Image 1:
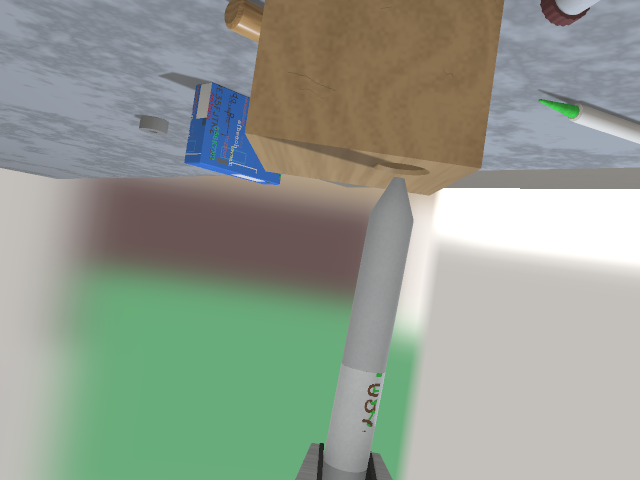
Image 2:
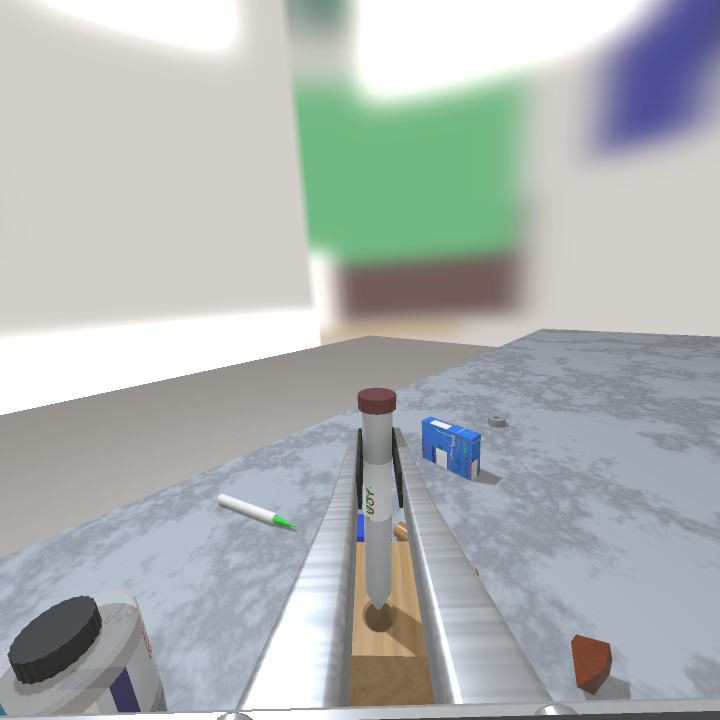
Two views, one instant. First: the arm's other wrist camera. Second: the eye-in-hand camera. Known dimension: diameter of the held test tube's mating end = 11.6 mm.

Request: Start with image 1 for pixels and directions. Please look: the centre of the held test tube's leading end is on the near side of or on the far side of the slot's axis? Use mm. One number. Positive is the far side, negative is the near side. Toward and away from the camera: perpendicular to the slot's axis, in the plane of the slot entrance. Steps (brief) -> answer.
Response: Image 1: tip at [399, 178], slot at [400, 169]
Image 2: tip at [378, 606], slot at [379, 614]
Let g be the gap along the axis, d the offset away from image 1's camera, and s the offset to the right in image 1
s ≈ 0.1 mm
In image 1 it looks 2.4 mm out along the axis: 0.98 g + 0.18 d = 2.4
In image 2 it looks 2.7 mm out along the axis: 0.6 g + 0.8 d - 0.05 s = 2.7
Solving: g = 2.1 mm, d = 1.8 mm
Answer: +1.8
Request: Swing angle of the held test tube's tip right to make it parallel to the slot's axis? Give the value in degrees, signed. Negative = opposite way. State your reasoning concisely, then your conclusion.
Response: Tip at [399, 178]
50 mm back along its center line: [363, 364]
If it were straight, that would be at [372, 366]
The difference has a component of 8.7 px left
At about 3.85 px/mm, that's 8.7 / 3.85 = 2.3 mm
Its tail end leans asin(2.3 / 50) = 3° that way, so its tip points right
Answer: -3
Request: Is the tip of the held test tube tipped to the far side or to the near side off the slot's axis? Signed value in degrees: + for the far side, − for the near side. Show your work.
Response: If it were straight, the held test tube would be seen about 81° from end-on
It's seen about 81° from end-on
Its tail end leans 81 - 81 = 0°
Answer: 0
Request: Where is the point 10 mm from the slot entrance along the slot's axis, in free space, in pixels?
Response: [394, 206]
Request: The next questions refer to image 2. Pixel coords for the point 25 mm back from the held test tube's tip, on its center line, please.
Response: [378, 561]
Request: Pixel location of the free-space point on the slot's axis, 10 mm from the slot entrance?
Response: [378, 596]
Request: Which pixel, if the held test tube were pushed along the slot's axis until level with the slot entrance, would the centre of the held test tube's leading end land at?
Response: [378, 609]
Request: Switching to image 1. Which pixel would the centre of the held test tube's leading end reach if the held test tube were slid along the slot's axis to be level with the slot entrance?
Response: [400, 170]
